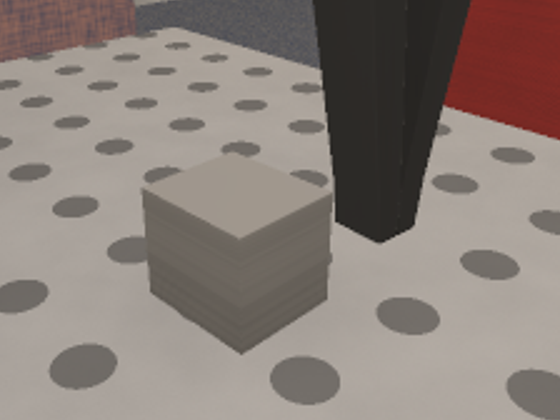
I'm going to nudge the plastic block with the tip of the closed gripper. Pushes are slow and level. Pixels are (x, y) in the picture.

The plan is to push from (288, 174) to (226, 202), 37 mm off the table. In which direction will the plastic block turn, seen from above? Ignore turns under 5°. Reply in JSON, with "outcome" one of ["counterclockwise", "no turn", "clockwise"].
{"outcome": "counterclockwise"}
